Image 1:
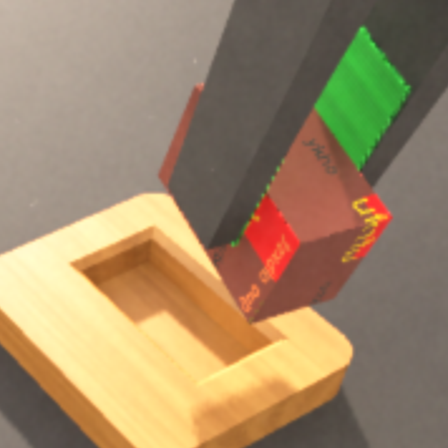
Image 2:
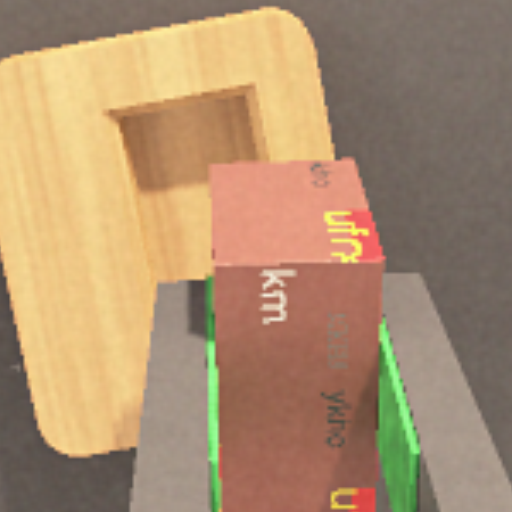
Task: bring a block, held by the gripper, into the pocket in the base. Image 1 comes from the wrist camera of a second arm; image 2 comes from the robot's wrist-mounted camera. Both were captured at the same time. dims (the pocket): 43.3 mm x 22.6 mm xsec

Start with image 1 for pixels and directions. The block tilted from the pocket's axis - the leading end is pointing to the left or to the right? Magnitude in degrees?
Left, 10°

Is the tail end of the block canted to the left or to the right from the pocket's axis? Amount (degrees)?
Right, 10°

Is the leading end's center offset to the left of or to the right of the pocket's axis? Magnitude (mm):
Right, 11.7 mm

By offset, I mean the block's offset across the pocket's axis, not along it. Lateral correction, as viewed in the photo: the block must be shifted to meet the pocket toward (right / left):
Left

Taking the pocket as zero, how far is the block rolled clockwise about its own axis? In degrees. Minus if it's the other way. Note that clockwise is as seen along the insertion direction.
9

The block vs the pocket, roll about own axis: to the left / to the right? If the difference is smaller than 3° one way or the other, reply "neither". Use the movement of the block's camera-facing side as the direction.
Left

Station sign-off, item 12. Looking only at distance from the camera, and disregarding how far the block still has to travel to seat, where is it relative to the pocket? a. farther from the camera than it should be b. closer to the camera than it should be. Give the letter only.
a

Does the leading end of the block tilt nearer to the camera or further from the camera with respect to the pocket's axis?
Further

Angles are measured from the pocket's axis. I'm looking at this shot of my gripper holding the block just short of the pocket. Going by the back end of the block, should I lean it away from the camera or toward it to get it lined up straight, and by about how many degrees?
Away from the camera, 9°
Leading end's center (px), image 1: [243, 236]
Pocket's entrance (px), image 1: [174, 299]
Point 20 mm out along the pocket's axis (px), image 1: [189, 232]
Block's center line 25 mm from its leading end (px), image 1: [286, 157]
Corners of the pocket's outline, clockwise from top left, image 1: [79, 265], [153, 231], [276, 336], [199, 376]
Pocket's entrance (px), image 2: [204, 229]
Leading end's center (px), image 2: [282, 281]
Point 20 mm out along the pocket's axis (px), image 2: [201, 270]
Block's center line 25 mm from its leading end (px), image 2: [296, 387]
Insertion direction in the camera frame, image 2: [0.00, -0.11, 0.99]
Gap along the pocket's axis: 17.1 mm
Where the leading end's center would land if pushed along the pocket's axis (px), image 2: [277, 246]
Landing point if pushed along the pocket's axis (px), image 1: [228, 293]

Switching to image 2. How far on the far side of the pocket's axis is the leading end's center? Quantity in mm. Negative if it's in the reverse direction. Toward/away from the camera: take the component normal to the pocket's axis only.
3.2

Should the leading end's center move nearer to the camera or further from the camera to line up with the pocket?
Nearer
